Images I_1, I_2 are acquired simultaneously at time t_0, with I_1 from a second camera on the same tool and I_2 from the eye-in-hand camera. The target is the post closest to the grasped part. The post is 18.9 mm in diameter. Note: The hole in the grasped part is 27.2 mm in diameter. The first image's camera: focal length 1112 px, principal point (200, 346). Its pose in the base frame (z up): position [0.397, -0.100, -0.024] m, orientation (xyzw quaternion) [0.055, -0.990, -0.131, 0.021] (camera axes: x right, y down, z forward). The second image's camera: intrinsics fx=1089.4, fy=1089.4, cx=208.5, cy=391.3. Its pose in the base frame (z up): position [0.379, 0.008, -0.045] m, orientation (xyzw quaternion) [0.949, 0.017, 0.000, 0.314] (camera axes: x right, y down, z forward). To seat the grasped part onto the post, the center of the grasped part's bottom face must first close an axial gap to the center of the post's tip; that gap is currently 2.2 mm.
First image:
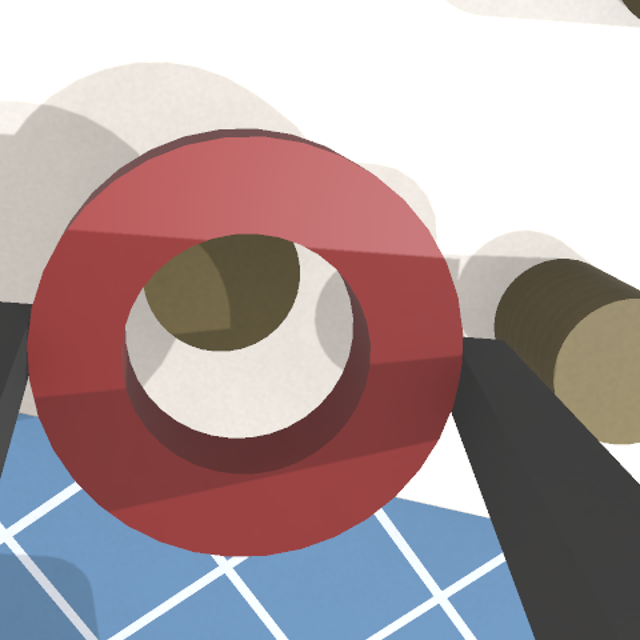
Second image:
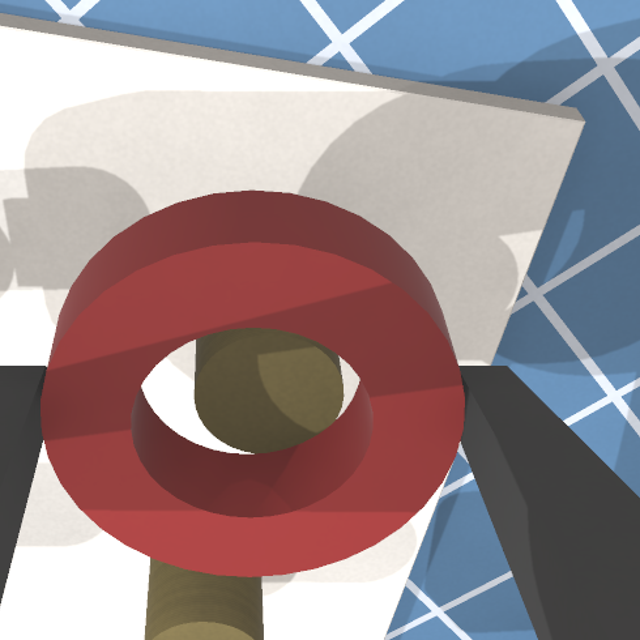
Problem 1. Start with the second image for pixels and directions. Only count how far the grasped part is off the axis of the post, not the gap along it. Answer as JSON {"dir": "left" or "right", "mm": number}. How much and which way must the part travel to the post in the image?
{"dir": "right", "mm": 2}
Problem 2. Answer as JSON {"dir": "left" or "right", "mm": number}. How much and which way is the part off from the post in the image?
{"dir": "left", "mm": 2}
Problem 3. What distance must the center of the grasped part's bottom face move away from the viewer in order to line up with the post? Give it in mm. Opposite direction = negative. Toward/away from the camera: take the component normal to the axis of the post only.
6
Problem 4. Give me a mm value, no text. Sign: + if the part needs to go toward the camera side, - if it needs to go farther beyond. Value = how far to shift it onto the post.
-6
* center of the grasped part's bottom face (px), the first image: (239, 330)
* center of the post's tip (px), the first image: (221, 275)
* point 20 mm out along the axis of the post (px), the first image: (230, 314)
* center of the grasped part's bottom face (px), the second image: (249, 367)
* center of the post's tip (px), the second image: (268, 396)
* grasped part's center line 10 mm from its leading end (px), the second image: (251, 418)
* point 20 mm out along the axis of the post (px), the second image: (274, 504)
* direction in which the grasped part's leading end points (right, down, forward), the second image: [0.01, -0.60, 0.80]
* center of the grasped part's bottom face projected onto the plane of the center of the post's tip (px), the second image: (249, 357)
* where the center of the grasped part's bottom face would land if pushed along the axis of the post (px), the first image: (238, 325)
